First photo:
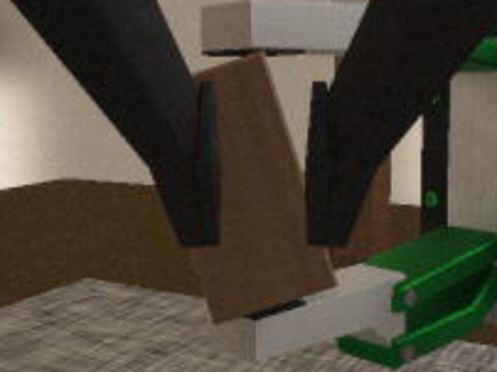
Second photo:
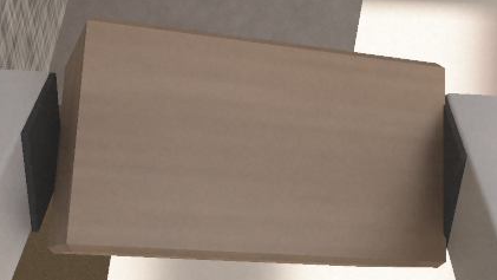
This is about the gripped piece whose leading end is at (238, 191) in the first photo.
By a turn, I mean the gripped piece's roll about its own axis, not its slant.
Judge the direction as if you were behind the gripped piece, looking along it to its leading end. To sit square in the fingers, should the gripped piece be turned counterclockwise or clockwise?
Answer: Counterclockwise
